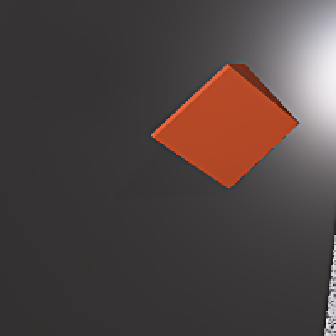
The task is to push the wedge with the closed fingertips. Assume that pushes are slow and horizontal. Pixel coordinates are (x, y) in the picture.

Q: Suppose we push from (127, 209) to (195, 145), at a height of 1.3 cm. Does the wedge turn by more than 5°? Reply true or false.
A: false
